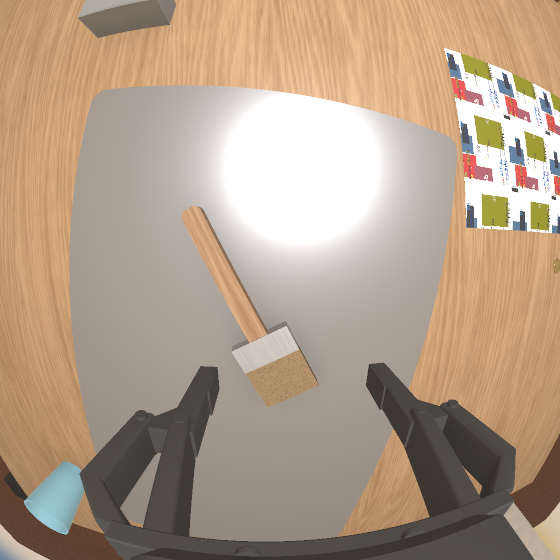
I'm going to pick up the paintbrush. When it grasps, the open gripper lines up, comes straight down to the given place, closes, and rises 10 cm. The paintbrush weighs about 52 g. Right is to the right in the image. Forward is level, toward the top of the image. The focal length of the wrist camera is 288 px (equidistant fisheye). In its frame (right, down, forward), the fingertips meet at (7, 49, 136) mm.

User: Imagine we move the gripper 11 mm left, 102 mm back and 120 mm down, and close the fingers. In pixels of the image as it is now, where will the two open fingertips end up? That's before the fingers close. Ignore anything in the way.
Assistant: (234, 403) and (308, 403)

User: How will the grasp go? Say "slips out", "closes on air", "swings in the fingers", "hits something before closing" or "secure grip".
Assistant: slips out

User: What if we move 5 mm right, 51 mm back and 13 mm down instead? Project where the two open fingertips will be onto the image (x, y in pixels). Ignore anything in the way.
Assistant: (237, 435) and (357, 431)

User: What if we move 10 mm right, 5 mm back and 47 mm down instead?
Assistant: (245, 348) and (358, 345)

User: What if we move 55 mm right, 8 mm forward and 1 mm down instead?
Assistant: (330, 360) and (455, 349)

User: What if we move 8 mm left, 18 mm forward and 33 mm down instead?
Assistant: (211, 322) and (339, 322)
